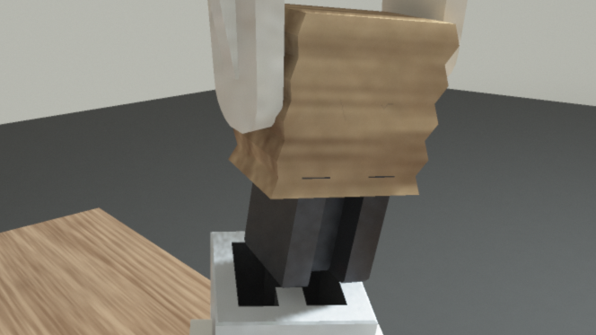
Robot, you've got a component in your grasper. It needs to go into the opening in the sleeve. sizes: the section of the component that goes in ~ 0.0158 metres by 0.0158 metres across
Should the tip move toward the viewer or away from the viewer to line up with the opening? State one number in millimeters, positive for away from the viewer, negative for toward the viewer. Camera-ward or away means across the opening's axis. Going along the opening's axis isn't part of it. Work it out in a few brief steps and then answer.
Tip at (302, 262), opening at (285, 271)
Gap along the axis ≈ 3.0 mm
Pushed straight in, it lands at (301, 275)
Its miss has a component of 2.2 px toward the viewer
Scale that way ≈ 3.58 px/mm
Offset = 2.2 / 3.58 = 0.6 mm
=> 0.6
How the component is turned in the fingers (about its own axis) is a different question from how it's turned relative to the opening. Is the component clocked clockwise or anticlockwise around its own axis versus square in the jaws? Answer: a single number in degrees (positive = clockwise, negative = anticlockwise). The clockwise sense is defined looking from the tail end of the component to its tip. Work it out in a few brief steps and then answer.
Across its tip, its midline runs from (263, 264) to (340, 259)
Square in the fingers, that would run from (265, 267) to (337, 257)
So it's rolled about 7° clockwise
=> 7
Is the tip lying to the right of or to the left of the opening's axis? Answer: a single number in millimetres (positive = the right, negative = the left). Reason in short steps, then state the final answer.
Tip at (302, 262), opening at (285, 271)
Gap along the axis ≈ 3.0 mm
Pushed straight in, it lands at (301, 275)
Its miss has a component of 16.7 px to the right
Scale that way ≈ 5.77 px/mm
Offset = 16.7 / 5.77 = 2.9 mm
=> 2.9
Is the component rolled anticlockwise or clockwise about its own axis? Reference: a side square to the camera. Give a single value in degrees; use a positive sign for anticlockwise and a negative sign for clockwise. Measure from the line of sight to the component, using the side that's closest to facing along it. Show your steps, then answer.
Across its tip, its midline runs from (263, 264) to (340, 259)
Square to the camera, that would run from (259, 253) to (347, 271)
So it's rolled about 33° anticlockwise
=> 33
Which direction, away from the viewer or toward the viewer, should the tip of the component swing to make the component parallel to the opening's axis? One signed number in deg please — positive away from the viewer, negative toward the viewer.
11
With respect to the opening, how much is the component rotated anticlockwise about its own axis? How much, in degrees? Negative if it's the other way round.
17
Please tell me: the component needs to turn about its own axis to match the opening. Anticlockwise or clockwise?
Clockwise
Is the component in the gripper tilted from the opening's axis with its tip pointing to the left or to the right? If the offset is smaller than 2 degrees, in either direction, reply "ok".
Left
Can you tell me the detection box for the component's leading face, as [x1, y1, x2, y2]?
[249, 241, 359, 286]
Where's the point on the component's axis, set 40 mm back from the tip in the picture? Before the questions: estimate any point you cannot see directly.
(350, 22)
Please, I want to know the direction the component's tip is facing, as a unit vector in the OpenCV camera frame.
[-0.09, 0.92, 0.38]
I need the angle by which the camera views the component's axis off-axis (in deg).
63 degrees
